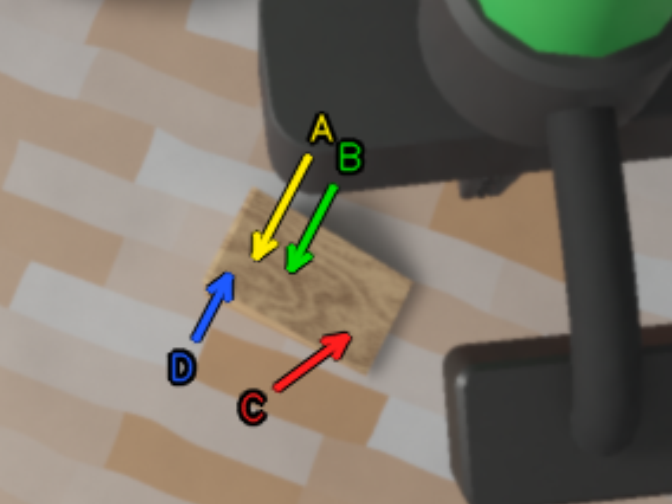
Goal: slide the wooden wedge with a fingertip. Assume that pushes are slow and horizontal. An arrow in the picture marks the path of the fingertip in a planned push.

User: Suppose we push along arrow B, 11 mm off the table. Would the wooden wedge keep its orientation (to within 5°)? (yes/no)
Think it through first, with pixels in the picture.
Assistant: The push goes from [333, 187] to [291, 268].
In the picture, it goes mostly down.
The center of mass is at [287, 273].
The push's line passes through the center of mass.
Pushing down, through the center of mass, slides it with almost no turn.
Answer: yes
